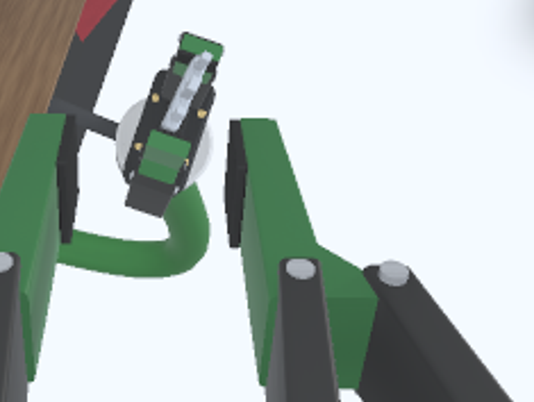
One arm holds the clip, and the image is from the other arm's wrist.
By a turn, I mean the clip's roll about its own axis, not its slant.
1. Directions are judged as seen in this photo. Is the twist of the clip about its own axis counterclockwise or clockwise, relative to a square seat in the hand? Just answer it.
Clockwise

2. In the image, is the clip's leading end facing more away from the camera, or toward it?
Toward

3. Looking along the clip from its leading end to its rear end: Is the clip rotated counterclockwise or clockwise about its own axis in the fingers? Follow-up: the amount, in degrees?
6° clockwise
